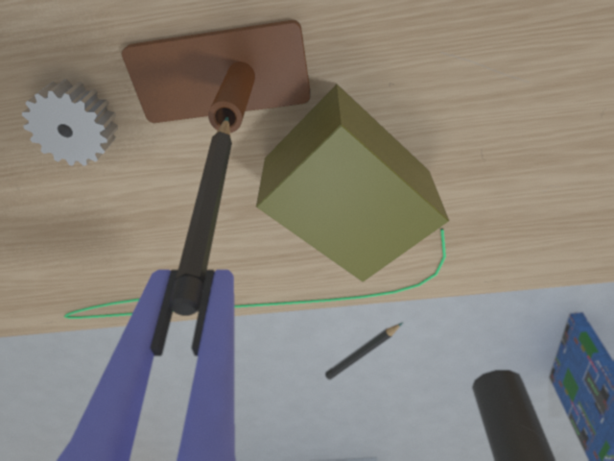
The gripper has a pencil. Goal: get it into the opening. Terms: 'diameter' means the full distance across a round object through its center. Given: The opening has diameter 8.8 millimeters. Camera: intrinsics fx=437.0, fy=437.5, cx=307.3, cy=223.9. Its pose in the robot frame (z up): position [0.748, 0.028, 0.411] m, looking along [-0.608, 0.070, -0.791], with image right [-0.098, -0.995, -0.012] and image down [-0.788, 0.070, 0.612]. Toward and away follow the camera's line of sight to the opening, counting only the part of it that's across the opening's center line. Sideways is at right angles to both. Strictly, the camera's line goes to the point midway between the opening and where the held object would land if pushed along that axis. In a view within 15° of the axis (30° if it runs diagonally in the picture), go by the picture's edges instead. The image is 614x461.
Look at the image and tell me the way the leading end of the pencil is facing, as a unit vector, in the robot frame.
[0.15, 0.00, -0.99]

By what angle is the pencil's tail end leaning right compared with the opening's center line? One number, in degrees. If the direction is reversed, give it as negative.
4

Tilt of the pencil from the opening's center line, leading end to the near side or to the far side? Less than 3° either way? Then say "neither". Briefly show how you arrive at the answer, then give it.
If it were straight, the pencil would be seen about 26° from end-on
It's seen about 34° from end-on
Its tail end leans 34 - 26 = 8° to the far side, so its leading end points to the near side
Answer: near side

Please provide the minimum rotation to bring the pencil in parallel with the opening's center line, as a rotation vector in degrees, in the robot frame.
[0, 9, 0]
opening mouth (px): (225, 117)
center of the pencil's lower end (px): (227, 118)
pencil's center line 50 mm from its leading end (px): (208, 200)
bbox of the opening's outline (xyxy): [214, 107, 235, 127]
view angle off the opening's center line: 26°
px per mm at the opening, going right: 2.5
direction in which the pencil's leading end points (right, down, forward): [0.00, -0.73, 0.69]

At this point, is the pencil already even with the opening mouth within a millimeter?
yes
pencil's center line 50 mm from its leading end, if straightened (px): (203, 182)
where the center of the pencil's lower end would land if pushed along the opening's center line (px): (227, 117)
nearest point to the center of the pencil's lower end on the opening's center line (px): (225, 118)
